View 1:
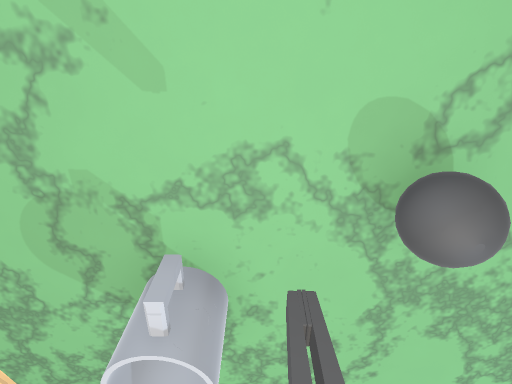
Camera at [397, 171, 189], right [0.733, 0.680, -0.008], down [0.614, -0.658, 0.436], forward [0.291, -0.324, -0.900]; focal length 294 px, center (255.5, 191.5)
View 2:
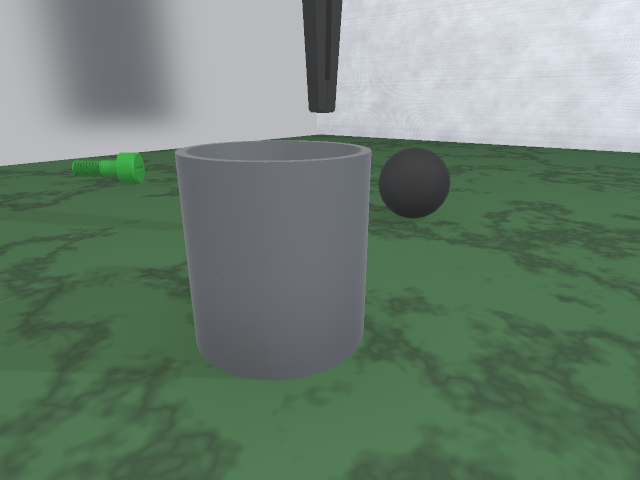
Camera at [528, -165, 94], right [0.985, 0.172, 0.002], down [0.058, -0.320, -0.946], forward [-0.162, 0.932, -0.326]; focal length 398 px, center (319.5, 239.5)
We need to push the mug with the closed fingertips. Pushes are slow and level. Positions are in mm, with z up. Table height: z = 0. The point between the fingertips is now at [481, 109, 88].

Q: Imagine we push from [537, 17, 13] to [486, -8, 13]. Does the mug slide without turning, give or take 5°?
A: Yes.
